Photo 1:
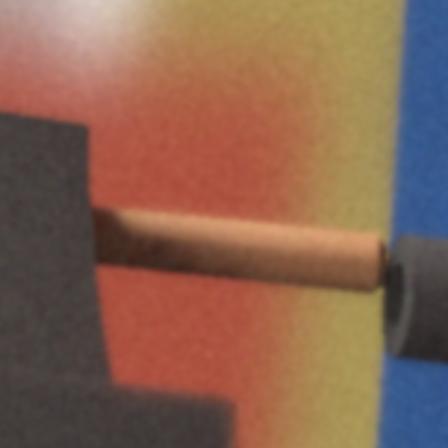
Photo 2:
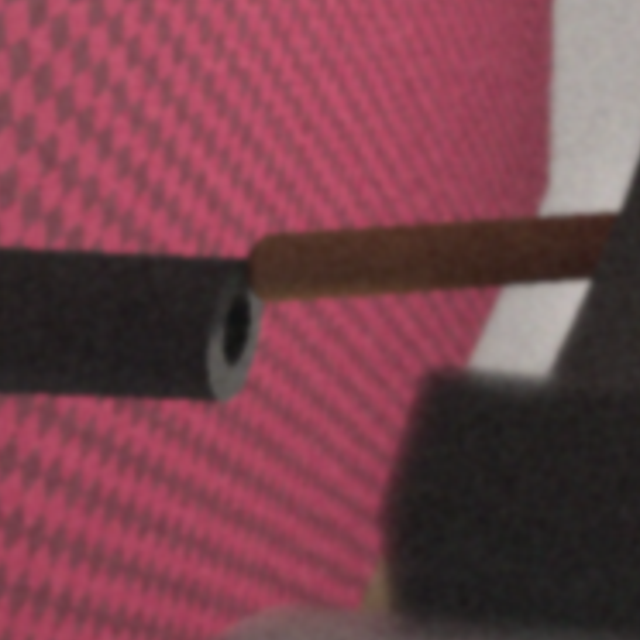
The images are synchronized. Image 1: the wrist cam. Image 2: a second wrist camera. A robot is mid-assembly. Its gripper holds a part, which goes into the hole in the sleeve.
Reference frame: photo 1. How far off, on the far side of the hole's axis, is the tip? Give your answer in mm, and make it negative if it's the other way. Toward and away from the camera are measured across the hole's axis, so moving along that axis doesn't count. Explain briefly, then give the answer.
Photo 1: tip at (384, 265), hole at (396, 295)
Photo 2: tip at (256, 268), hole at (237, 328)
Let g be the gap along the axis, d the offset away from photo 1's camera, and s the offset downward in photo 1
s ≈ -2.3 mm
In photo 1 it looks 1.2 mm out along the axis: 0.97 g + 0.24 d = 1.2
In photo 2 it looks -4.2 mm across the axis (down is positive): -0.92 d + 0.39 s = -4.2
Solving: g = 0.3 mm, d = 3.6 mm
Final answer: 3.6
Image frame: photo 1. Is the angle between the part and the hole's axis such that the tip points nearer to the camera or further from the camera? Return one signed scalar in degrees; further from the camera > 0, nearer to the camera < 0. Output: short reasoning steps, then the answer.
If it were straight, the part would be seen about 77° from end-on
It's seen about 84° from end-on
Its rear end leans 84 - 77 = 7° further from the camera, so its tip points nearer to the camera
Final answer: -7
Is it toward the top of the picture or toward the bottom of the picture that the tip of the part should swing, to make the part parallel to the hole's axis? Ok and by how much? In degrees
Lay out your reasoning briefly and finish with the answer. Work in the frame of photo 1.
Tip at (384, 265)
20 mm back along its center line: (149, 241)
If it were straight, that would be at (150, 235)
The difference has a component of 5.4 px toward the bottom of the picture
At about 12.1 px/mm, that's 5.4 / 12.1 = 0.4 mm
Its rear end leans asin(0.4 / 20) = 1° that way, so its tip points toward the top of the picture
Final answer: down, 1°
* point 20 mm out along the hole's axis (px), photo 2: (529, 340)
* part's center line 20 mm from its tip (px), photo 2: (541, 249)
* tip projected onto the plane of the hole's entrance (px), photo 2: (250, 268)
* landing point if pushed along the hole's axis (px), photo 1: (388, 265)
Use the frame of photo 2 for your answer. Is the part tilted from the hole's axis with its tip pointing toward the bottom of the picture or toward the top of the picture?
down
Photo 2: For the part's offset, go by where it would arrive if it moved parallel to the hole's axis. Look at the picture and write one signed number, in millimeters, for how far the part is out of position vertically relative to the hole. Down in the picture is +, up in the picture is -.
-4.2 mm
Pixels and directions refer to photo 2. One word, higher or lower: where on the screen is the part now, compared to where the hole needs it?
higher
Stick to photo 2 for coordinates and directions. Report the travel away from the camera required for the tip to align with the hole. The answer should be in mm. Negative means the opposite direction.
-0.8
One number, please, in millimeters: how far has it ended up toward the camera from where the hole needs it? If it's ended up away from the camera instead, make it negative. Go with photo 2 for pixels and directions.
-0.8 mm
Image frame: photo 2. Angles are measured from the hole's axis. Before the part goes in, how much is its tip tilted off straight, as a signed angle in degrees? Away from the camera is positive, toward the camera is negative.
+4°
